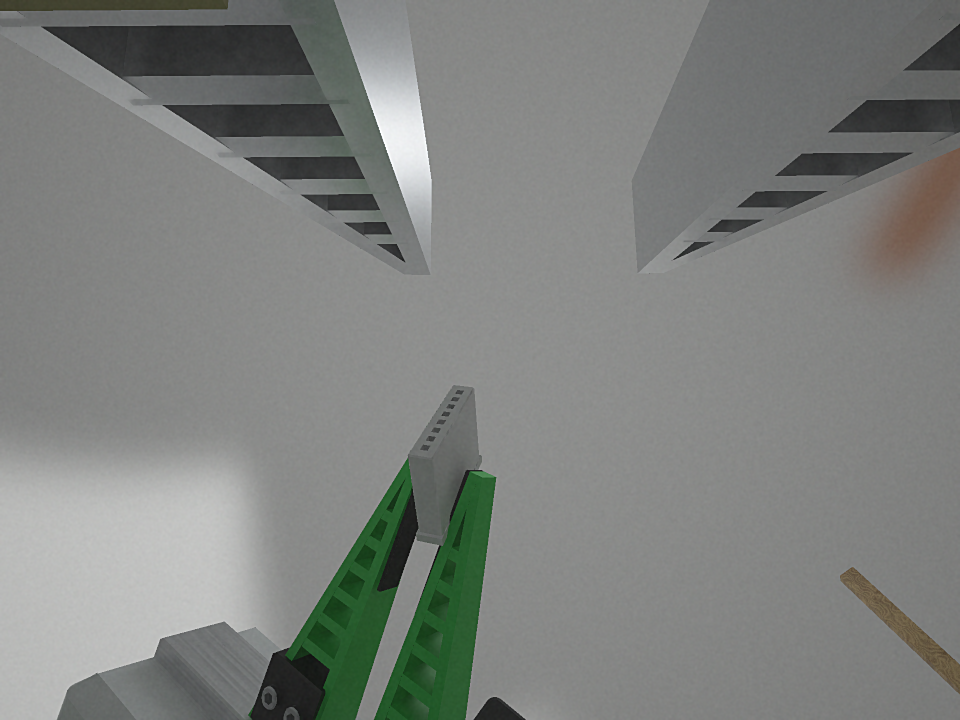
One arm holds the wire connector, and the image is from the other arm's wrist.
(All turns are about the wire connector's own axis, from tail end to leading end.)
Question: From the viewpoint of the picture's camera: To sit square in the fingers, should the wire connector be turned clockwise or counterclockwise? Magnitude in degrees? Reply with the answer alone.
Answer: Clockwise, 18°
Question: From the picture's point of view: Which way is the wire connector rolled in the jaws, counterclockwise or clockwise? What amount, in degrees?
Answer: Counterclockwise, 18°
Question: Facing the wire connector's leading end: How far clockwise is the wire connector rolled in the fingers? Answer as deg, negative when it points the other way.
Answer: -18
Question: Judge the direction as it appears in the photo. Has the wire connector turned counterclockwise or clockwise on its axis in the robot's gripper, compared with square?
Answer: Counterclockwise
